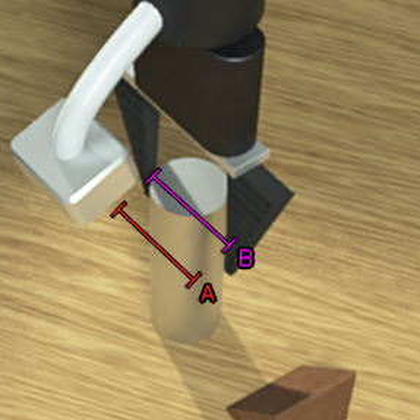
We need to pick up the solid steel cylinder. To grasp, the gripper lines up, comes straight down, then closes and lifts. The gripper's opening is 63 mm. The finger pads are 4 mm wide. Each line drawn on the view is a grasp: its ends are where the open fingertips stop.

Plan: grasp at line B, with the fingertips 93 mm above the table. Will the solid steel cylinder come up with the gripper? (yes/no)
yes
